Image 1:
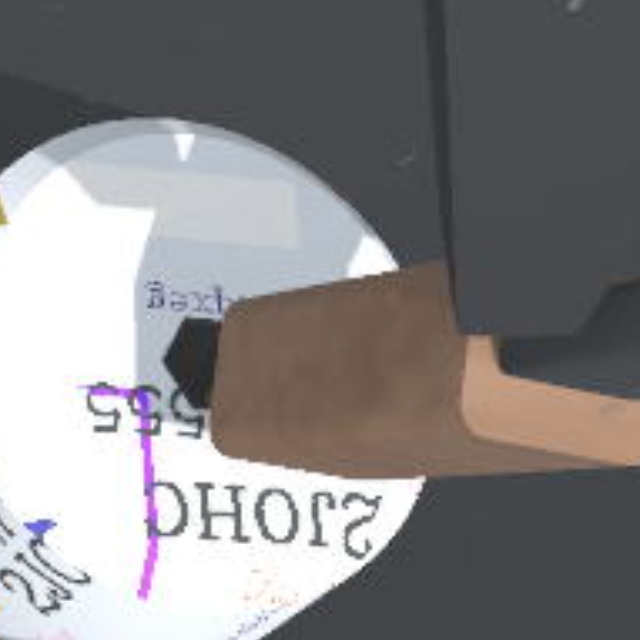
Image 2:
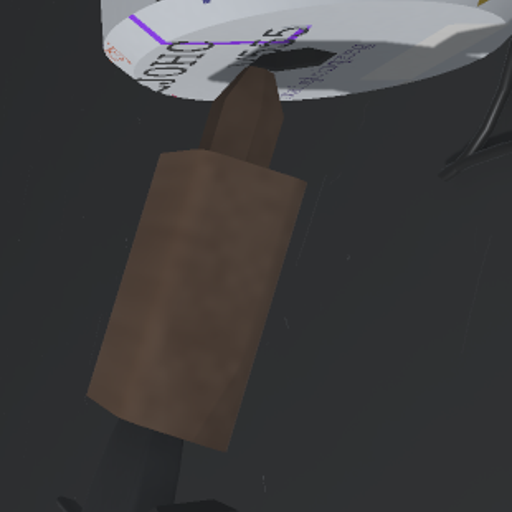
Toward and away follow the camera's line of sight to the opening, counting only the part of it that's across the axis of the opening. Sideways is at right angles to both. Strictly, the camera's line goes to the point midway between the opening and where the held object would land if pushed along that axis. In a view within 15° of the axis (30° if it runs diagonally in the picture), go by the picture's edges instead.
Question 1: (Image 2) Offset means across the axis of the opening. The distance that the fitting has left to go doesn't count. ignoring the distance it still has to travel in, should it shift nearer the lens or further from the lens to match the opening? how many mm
further from the lens, 1.1 mm
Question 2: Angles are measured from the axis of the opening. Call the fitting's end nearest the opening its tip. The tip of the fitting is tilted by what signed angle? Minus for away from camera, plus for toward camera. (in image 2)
+2°
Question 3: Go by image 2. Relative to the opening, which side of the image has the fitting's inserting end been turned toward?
Right
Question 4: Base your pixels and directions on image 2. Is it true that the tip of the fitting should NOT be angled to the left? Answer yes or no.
no
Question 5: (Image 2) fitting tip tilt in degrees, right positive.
20
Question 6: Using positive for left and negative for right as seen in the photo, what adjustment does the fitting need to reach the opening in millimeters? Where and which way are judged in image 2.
-2.4 mm
